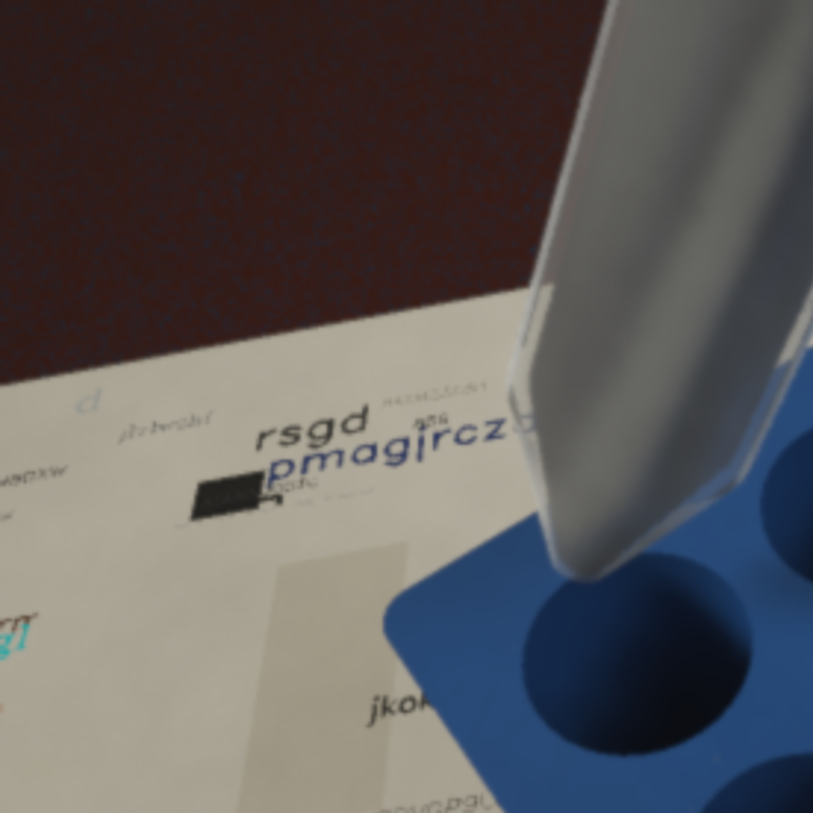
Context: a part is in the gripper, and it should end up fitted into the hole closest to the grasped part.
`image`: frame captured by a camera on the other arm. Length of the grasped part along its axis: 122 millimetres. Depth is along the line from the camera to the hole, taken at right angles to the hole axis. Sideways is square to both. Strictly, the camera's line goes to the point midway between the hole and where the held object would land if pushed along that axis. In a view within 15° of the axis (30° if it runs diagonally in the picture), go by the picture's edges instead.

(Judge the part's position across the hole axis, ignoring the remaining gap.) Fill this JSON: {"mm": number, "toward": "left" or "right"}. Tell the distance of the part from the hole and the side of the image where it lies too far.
{"mm": 1.6, "toward": "left"}

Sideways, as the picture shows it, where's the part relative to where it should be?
Too far left

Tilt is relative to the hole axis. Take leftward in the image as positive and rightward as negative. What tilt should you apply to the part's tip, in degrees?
-30°

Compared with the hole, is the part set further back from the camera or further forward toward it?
Further back

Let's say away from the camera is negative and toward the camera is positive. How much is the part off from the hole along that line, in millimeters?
-5.3 mm

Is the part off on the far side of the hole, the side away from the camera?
Yes
